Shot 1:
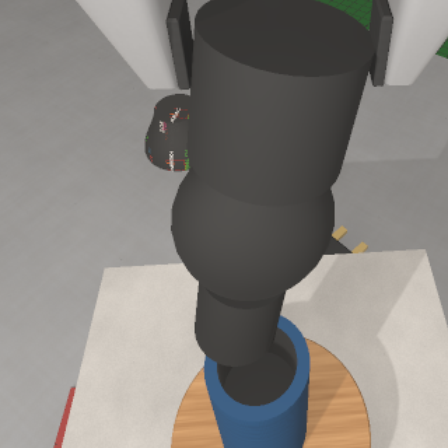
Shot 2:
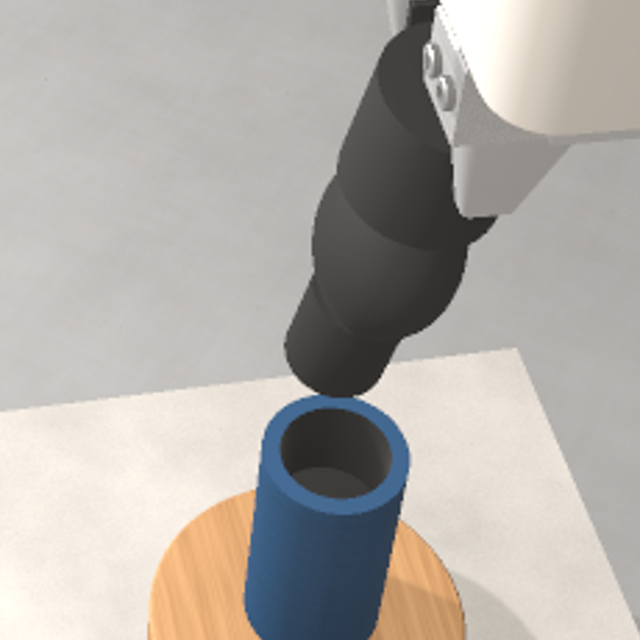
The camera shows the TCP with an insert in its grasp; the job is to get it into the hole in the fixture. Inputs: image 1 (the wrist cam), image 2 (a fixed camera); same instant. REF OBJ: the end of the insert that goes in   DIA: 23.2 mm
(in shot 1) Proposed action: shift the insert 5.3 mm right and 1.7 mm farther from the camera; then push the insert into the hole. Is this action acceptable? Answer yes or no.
No. Swing the insert's back end 10° left and 5° closer to the camera, pivoting on its bottom. Then make that move, and push it straight in.
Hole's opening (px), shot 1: (257, 362)
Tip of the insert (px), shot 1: (235, 328)
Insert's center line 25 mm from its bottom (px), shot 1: (244, 273)
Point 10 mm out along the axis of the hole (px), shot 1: (255, 348)
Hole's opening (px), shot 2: (335, 452)
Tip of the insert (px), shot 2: (333, 355)
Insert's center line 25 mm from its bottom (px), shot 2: (362, 296)
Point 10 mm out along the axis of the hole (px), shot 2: (340, 426)
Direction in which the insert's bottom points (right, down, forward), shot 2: [-0.15, 0.62, 0.77]
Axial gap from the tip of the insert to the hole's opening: 30.0 mm
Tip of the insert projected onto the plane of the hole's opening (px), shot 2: (320, 436)
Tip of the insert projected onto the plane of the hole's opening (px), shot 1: (242, 370)

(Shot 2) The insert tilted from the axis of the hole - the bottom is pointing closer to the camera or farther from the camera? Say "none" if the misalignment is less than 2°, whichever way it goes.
Farther

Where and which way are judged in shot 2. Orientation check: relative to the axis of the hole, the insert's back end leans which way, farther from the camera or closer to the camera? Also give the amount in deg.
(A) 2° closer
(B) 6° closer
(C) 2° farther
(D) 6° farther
B
